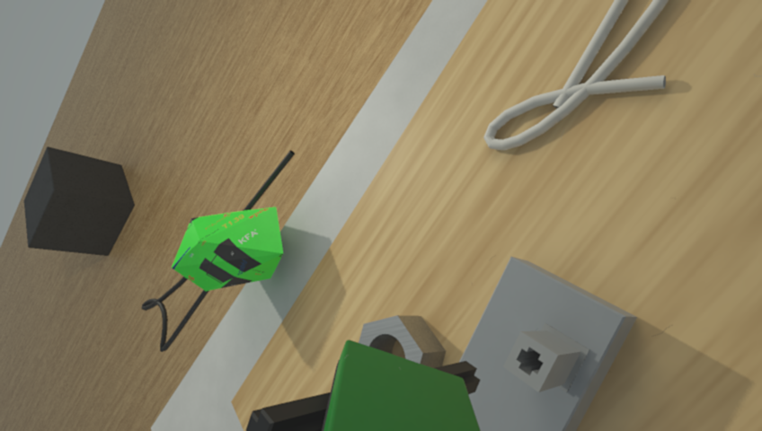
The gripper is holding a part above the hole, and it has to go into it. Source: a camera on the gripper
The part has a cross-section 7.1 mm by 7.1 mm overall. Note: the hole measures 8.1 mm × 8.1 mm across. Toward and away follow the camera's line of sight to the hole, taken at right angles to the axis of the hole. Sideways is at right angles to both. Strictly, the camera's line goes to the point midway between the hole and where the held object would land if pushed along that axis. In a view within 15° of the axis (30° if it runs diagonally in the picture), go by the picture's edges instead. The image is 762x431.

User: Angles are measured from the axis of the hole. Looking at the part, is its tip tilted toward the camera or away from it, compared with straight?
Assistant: toward
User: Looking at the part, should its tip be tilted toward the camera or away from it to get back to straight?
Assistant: away
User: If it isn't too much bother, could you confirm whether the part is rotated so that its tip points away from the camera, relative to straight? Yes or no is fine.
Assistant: No
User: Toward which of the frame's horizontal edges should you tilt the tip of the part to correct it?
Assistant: Toward the bottom edge
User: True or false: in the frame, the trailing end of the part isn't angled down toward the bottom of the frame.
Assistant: False
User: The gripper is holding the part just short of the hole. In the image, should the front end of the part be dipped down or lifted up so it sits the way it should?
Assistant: down
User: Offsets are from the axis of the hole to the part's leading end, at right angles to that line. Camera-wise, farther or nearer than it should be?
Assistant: Nearer
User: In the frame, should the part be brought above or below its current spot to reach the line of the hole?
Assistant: Above
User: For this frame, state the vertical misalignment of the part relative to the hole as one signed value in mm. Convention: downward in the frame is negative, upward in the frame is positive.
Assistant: -1.3 mm
